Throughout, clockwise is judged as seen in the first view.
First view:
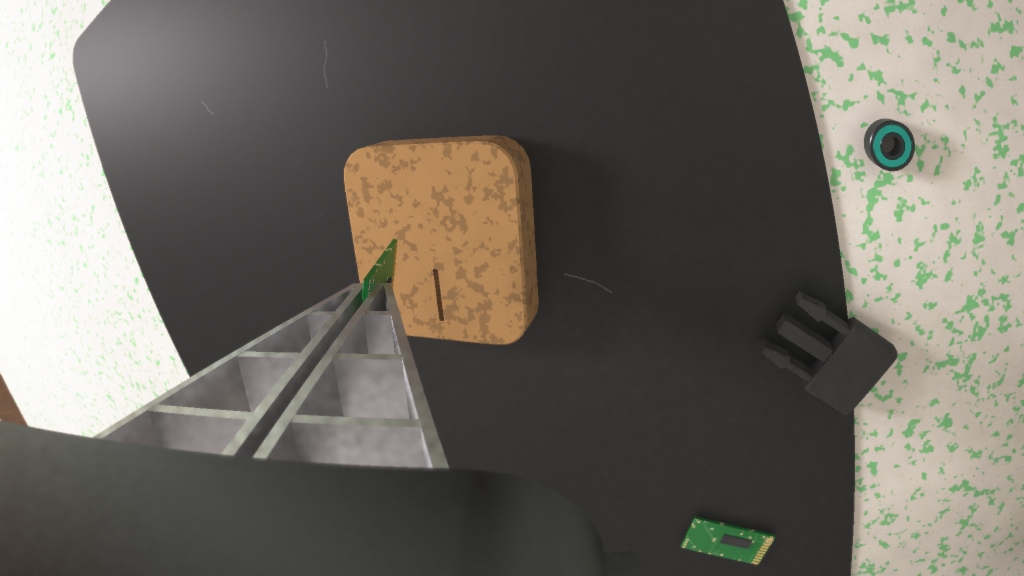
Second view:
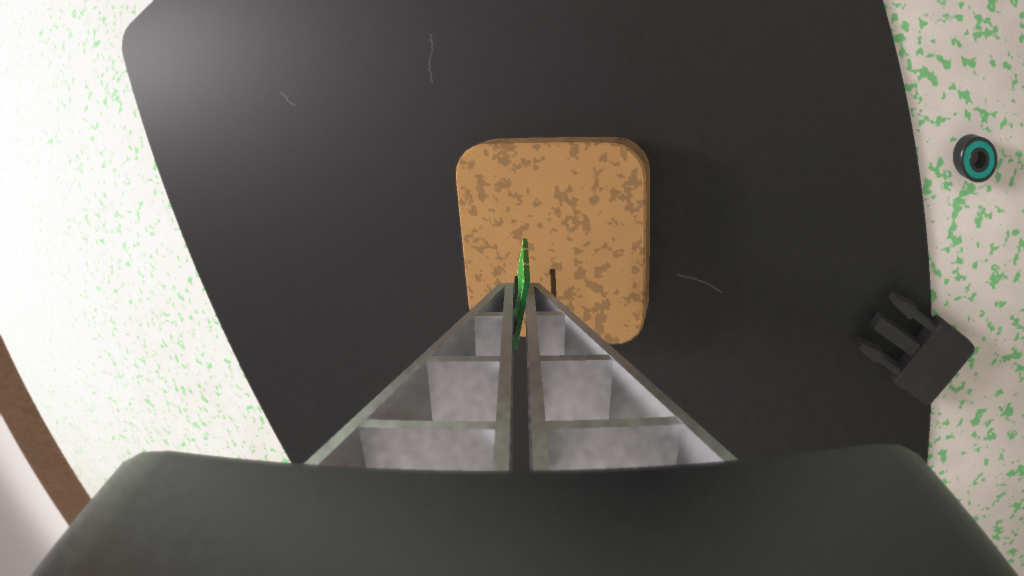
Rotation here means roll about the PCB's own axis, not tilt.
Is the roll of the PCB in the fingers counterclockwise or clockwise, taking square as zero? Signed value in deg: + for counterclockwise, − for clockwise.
-10
